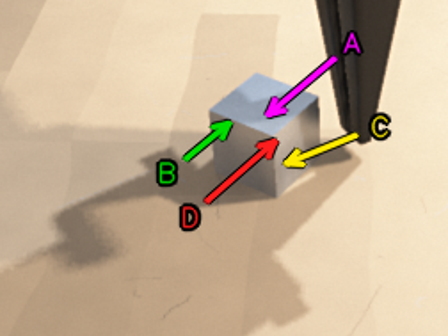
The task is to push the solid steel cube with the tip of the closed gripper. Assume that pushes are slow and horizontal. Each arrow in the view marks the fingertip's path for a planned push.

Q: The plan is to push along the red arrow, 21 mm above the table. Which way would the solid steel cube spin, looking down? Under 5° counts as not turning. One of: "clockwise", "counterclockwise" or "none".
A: counterclockwise
